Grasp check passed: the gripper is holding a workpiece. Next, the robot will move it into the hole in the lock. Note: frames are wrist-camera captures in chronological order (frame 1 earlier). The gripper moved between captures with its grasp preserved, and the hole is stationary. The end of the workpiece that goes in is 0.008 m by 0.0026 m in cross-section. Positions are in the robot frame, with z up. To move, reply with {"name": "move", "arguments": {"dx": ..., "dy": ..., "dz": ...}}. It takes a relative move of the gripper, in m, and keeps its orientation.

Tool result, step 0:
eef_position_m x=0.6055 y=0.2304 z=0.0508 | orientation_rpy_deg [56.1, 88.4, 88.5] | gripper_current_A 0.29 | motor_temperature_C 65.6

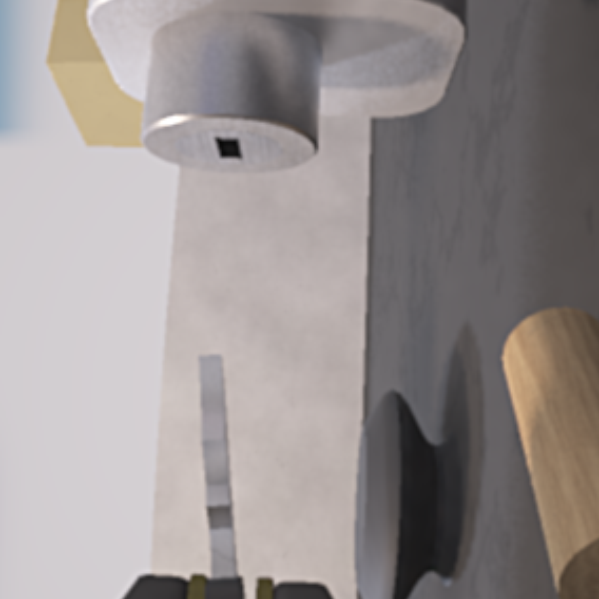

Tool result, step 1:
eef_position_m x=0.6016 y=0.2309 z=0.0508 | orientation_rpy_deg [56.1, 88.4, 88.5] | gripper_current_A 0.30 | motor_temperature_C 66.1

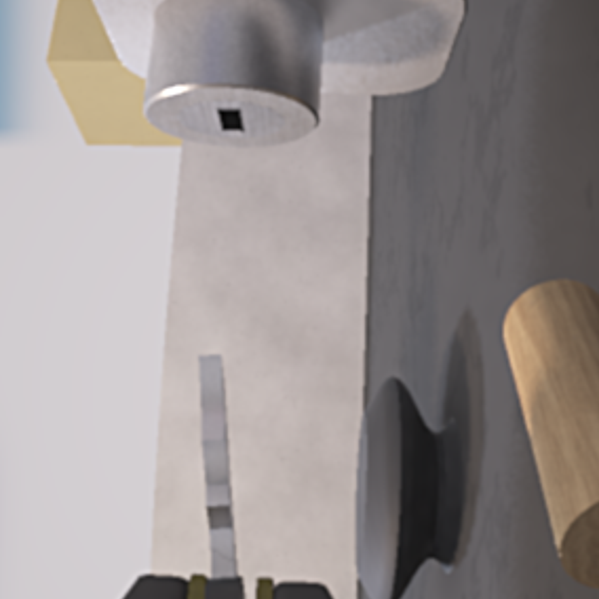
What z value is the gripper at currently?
0.0508

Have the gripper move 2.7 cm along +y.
{"name": "move", "arguments": {"dx": 0.0000, "dy": 0.0270, "dz": 0.0000}}
